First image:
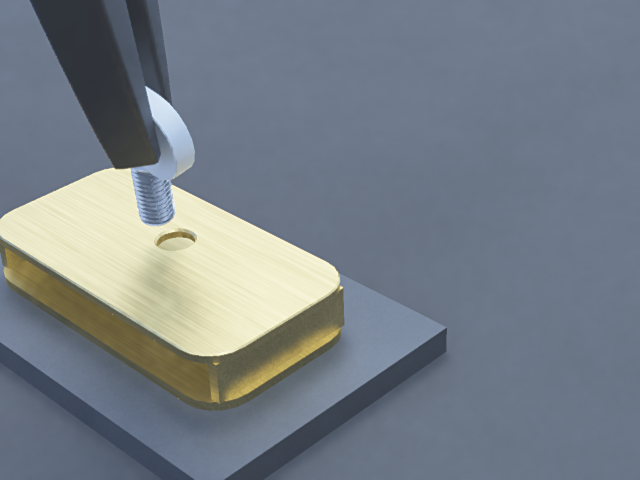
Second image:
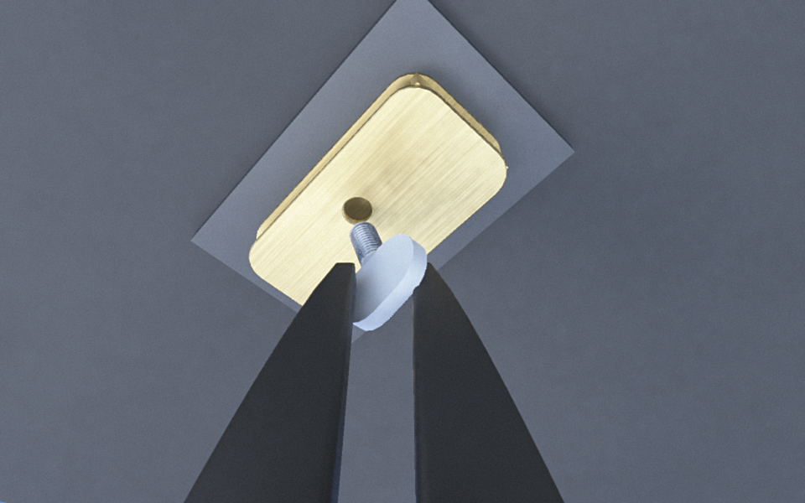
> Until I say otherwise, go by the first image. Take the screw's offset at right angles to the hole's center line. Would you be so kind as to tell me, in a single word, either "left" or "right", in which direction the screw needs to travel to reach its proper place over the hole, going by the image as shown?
right

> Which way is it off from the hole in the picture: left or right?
Left

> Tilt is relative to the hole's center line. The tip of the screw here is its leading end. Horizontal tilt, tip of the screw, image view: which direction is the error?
Right

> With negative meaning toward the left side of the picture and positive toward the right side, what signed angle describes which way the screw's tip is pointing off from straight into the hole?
+2°

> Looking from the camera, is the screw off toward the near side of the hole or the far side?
Near side

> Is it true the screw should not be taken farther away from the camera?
No

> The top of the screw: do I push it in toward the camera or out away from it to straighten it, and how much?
Out away from the camera, 15 degrees

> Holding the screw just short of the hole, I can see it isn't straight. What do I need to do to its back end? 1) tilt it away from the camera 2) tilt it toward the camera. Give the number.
1

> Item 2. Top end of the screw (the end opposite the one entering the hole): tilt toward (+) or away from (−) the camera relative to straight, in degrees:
15°
